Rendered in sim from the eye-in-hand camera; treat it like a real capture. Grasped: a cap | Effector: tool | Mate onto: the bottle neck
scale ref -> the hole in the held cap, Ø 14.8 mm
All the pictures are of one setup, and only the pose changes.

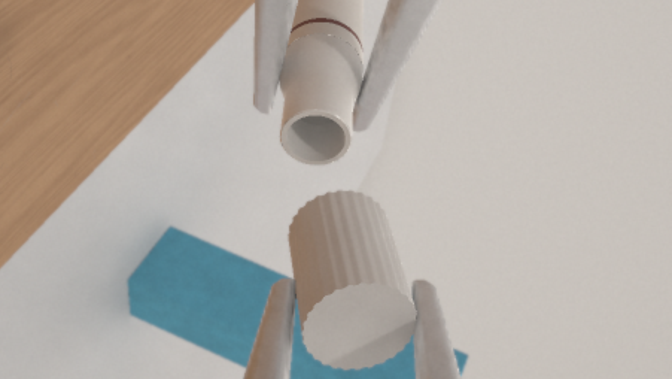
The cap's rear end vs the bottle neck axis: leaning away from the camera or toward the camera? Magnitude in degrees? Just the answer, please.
8° toward
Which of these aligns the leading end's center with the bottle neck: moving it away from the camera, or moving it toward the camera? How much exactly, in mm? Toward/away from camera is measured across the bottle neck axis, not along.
9.7 mm toward

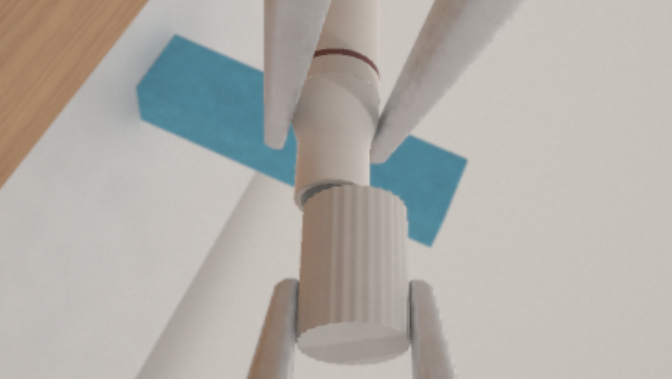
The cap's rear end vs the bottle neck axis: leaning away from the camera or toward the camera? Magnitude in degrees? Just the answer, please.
2° away
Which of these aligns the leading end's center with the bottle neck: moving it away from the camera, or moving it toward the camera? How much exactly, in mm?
0.7 mm away

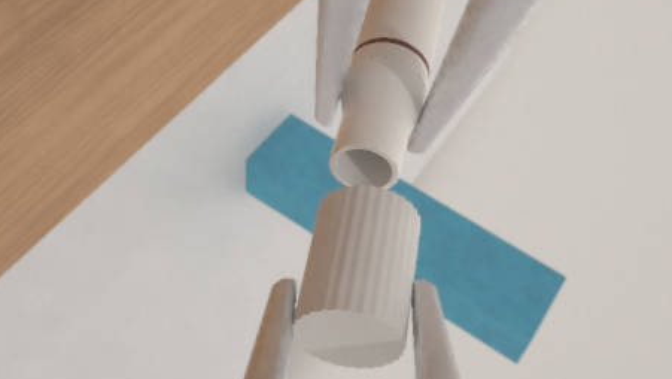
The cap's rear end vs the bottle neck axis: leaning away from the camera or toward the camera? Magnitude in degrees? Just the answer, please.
2° away
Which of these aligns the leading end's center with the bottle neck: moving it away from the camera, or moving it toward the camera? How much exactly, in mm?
2.3 mm away

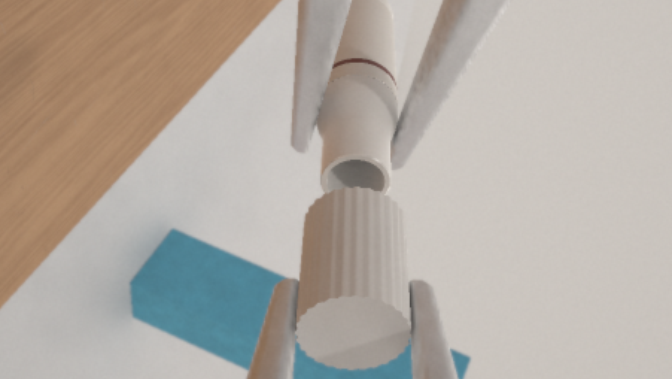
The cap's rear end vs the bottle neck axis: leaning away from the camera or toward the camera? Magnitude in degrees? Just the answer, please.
0°
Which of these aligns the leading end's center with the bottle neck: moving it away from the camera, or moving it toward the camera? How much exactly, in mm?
0.0 mm

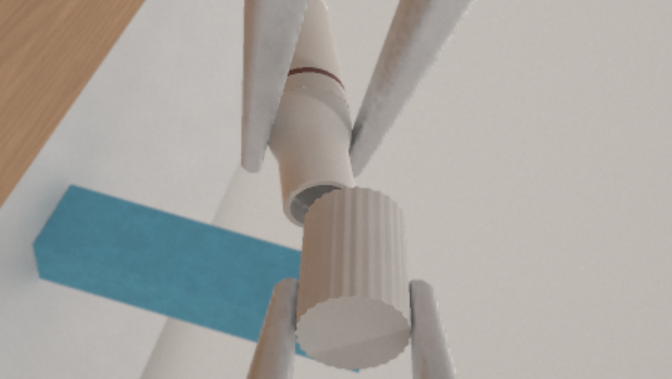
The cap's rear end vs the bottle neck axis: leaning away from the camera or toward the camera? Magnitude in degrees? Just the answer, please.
6° toward
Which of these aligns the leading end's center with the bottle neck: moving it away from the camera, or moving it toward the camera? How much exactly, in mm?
1.8 mm toward

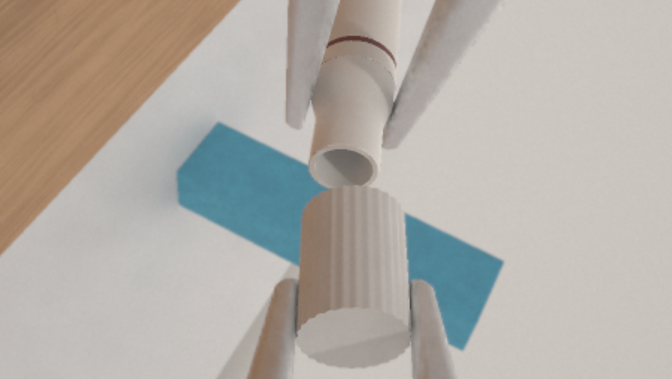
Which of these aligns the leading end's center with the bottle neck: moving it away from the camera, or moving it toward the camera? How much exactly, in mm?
0.9 mm away

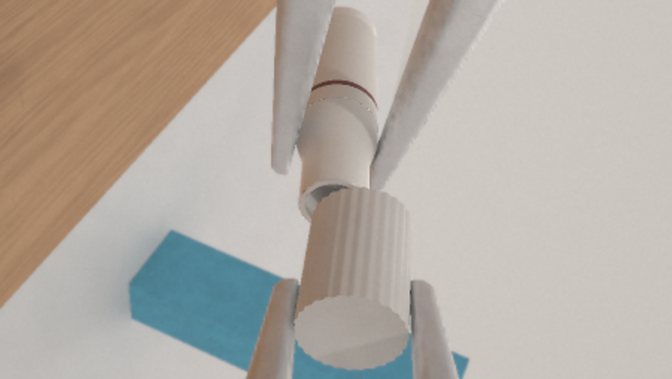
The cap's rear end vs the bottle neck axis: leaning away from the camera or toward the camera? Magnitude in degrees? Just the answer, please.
0°
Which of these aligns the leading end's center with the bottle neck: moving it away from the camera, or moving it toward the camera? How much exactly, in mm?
4.2 mm away
